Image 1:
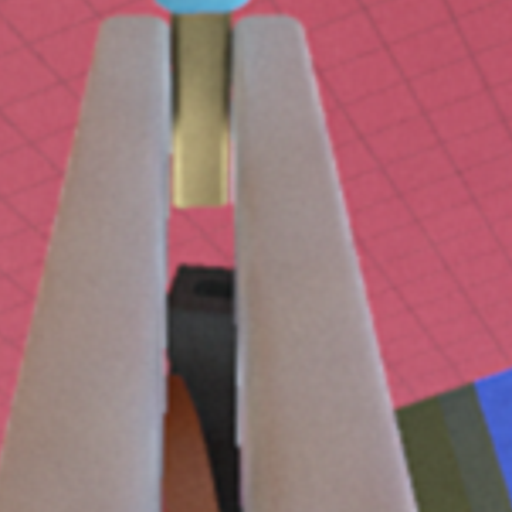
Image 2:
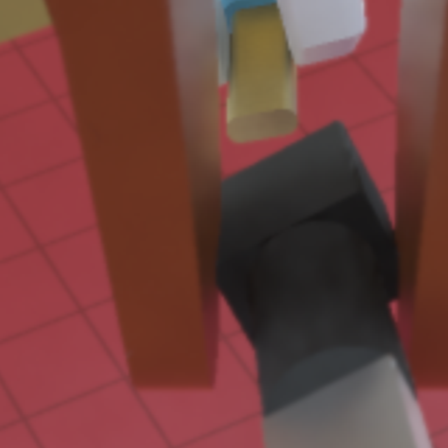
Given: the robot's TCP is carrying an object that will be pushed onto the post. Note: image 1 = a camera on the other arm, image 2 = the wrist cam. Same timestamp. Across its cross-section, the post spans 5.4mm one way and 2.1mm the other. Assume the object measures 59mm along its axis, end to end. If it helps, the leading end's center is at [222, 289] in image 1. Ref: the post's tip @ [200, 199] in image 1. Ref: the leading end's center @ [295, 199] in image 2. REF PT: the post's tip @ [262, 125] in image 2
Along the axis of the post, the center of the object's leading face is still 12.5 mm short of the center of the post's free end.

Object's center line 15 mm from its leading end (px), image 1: [232, 405]
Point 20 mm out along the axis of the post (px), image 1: [198, 348]
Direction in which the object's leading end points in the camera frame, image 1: [-0.08, -0.89, -0.44]
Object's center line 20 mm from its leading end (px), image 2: [316, 300]
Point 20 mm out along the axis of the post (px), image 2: [261, 246]
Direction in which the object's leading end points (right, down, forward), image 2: [-0.07, -0.46, 0.89]
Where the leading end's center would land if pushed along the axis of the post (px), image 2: [293, 127]
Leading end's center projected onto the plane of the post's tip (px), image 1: [224, 194]

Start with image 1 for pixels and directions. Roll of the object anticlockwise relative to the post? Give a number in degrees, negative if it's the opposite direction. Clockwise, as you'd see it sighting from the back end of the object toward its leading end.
+16.8

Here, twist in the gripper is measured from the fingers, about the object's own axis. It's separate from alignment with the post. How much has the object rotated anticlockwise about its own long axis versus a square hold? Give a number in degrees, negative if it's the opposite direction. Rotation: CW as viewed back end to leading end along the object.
+27.4

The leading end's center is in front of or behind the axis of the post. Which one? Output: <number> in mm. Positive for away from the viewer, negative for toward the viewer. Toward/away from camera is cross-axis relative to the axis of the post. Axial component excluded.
+1

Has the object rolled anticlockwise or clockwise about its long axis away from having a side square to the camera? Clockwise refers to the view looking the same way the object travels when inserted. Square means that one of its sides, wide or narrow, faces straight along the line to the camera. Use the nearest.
Anticlockwise

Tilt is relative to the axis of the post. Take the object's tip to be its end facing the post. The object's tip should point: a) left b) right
b

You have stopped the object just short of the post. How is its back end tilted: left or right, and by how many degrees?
Right, 4.9°

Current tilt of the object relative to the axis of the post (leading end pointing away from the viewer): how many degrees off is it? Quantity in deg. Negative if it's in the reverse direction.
+6.6

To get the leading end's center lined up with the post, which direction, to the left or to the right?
Left

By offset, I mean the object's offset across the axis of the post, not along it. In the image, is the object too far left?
No

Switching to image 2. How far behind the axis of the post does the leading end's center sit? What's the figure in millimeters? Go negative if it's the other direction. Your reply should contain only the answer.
0
